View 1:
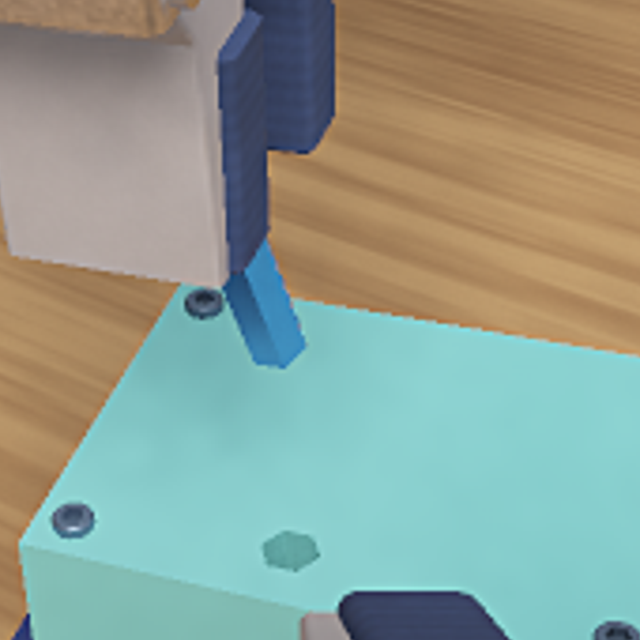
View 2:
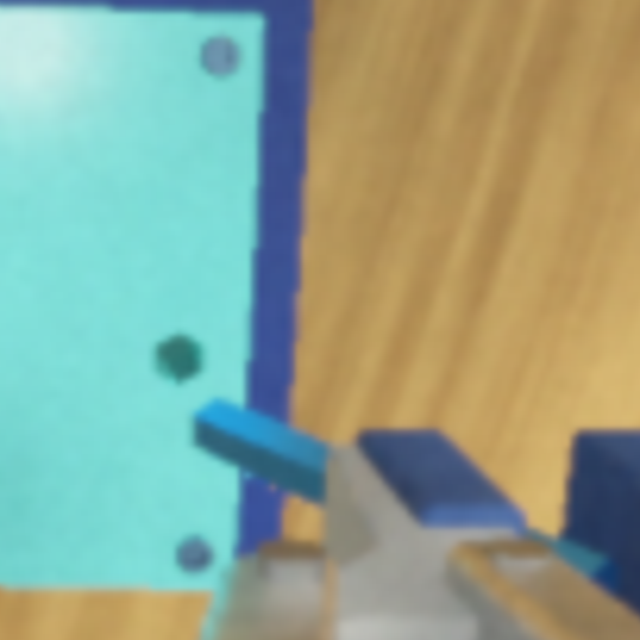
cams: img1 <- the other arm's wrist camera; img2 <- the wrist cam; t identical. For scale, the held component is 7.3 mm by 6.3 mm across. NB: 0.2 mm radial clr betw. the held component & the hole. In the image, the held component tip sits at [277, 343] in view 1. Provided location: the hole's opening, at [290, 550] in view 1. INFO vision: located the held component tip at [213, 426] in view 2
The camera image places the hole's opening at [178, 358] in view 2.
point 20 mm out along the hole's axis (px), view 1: [285, 430]
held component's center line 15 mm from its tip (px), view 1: [252, 283]
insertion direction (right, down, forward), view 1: [0.13, 0.76, 0.64]
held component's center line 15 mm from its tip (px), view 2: [292, 461]
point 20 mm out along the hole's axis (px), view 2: [195, 393]
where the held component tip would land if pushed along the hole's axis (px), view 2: [181, 362]
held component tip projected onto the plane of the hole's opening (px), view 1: [285, 552]
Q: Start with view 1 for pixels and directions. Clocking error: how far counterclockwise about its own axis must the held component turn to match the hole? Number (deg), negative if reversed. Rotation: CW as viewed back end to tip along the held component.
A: -1
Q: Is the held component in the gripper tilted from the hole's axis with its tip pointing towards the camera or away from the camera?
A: away
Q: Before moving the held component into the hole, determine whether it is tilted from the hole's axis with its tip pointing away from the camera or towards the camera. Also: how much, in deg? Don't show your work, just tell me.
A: away, 25 degrees
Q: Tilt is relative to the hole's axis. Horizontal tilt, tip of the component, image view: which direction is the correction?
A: Left
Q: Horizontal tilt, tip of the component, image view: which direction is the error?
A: Right
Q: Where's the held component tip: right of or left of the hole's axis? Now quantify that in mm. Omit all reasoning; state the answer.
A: left, 1 mm
